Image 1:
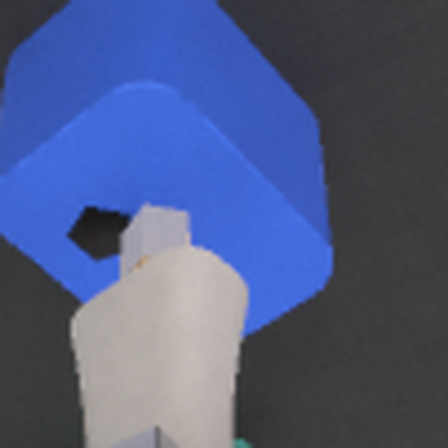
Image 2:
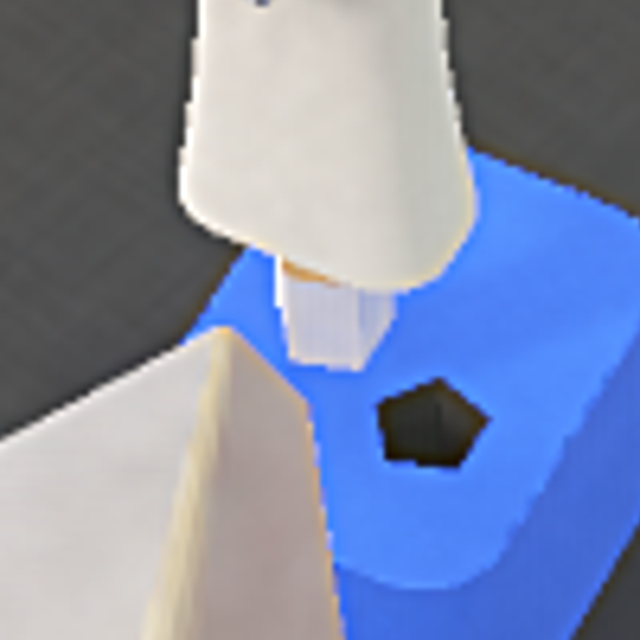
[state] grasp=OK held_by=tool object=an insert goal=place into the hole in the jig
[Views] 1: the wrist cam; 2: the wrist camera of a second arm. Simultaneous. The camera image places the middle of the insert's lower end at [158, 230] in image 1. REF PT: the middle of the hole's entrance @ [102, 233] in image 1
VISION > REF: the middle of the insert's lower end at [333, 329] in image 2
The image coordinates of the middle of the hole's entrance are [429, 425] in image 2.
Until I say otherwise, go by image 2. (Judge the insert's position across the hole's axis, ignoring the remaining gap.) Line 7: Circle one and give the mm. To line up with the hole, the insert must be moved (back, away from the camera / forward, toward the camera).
Forward, toward the camera, 5 mm
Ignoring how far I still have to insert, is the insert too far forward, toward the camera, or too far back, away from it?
It's too far back.
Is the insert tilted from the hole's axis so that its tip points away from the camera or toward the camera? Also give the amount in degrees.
Toward, 0.4°
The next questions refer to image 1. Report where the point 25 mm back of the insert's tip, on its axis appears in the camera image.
[158, 396]
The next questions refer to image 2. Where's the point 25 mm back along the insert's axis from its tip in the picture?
[322, 62]
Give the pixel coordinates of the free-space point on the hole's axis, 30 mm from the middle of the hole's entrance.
[425, 116]
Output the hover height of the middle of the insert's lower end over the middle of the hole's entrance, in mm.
5 mm
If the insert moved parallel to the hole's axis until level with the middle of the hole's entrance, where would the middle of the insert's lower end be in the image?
[336, 375]
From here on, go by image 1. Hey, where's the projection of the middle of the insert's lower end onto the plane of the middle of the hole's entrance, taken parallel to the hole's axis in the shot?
[159, 203]
